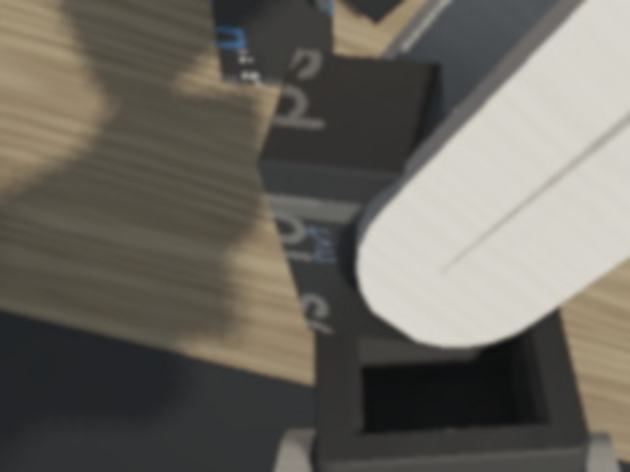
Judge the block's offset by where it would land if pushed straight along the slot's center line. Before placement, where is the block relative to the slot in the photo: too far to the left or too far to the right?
It's too far to the left.
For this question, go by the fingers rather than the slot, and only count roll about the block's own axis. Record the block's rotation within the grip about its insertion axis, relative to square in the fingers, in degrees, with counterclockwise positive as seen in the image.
-17°
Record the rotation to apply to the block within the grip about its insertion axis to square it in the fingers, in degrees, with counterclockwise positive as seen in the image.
+17°
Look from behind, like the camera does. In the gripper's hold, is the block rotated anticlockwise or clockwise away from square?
It's rotated clockwise by 17 degrees.
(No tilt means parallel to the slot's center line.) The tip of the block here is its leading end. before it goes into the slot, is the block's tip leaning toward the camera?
no
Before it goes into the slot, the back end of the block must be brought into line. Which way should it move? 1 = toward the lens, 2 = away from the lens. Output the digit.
2
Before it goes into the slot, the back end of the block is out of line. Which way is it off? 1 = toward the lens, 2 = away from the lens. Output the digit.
1
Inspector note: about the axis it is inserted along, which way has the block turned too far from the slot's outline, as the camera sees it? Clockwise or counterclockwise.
clockwise
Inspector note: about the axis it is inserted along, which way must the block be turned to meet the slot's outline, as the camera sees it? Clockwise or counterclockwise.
counterclockwise
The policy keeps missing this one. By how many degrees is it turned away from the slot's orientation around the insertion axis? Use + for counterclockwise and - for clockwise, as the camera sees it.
-16°
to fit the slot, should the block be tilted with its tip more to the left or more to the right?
left
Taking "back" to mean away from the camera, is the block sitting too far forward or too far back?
too far back
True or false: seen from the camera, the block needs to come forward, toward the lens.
True
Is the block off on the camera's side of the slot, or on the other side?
the other side
